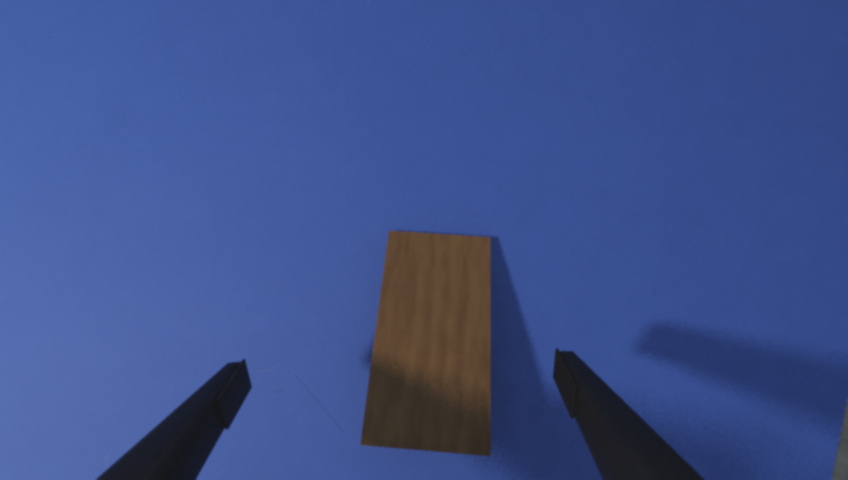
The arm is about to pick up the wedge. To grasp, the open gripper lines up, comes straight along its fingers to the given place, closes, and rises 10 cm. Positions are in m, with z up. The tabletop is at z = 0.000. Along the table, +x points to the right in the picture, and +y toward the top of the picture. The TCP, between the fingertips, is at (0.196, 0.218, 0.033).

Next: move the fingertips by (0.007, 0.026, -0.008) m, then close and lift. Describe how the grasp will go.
The fingers miss it, and close on air.

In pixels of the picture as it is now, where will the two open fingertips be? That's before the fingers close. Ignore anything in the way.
(288, 289) and (561, 279)

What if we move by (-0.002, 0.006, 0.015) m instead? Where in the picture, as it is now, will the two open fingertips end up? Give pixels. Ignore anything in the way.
(218, 353) and (561, 341)

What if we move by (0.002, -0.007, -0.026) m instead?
(283, 386) and (539, 378)
